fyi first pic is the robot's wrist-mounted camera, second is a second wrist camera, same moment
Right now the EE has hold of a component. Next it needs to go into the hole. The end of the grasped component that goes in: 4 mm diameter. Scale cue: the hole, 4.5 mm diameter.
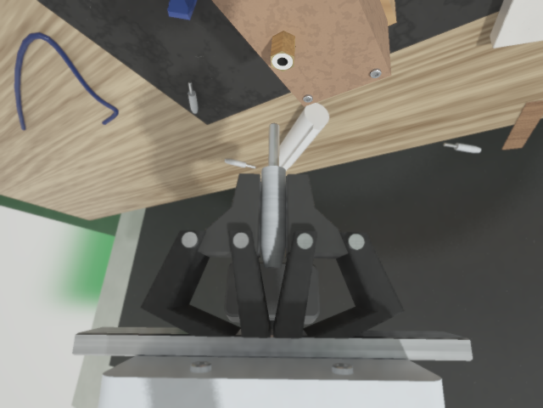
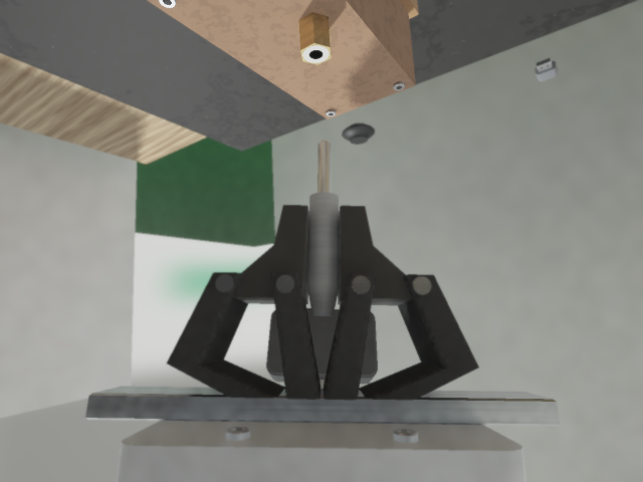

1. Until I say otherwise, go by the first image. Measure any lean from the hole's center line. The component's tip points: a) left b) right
a
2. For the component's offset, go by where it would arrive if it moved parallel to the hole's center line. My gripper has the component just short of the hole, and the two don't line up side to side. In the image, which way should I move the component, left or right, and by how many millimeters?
Right, 1 mm
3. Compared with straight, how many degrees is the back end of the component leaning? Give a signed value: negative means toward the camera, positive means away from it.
+6°
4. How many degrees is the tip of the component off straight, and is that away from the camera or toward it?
6°, toward the camera
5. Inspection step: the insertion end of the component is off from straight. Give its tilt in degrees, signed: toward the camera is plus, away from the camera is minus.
6°
